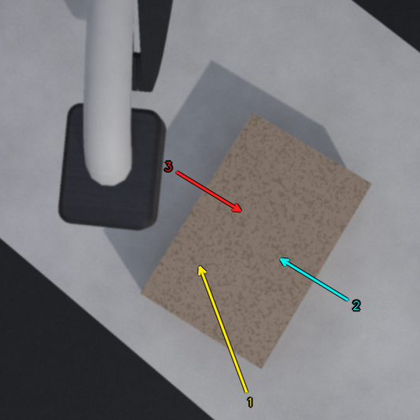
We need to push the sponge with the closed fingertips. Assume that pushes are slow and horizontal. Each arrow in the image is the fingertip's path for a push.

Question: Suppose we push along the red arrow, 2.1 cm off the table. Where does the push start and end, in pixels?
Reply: From (177, 172) to (239, 210)

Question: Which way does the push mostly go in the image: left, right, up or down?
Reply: right

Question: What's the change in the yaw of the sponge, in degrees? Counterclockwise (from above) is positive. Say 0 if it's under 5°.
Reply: -13
